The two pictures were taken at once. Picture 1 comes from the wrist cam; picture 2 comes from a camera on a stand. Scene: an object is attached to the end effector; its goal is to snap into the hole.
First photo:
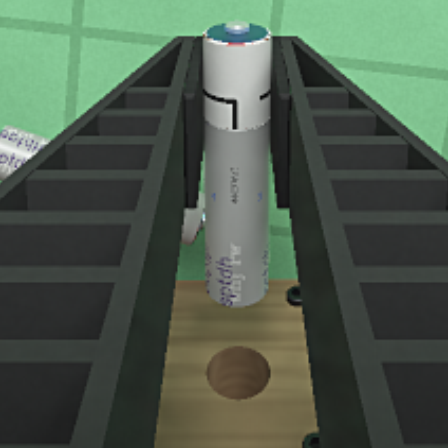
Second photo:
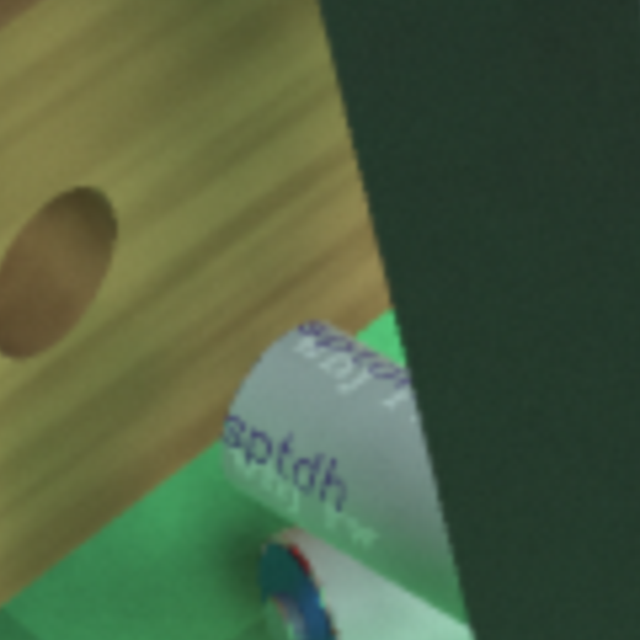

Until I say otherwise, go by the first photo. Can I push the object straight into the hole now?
Yes. It's lined up and straight, so slide it straight in.

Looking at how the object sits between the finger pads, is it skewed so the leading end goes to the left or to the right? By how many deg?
0 degrees
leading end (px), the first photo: (237, 285)
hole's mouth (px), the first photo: (238, 371)
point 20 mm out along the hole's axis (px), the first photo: (238, 269)
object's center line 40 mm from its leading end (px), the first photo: (237, 56)
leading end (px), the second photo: (277, 402)
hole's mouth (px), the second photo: (52, 273)
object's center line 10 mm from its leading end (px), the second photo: (416, 484)
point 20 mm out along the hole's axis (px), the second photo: (318, 430)
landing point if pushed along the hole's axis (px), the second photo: (54, 271)
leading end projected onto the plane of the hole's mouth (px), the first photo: (237, 371)
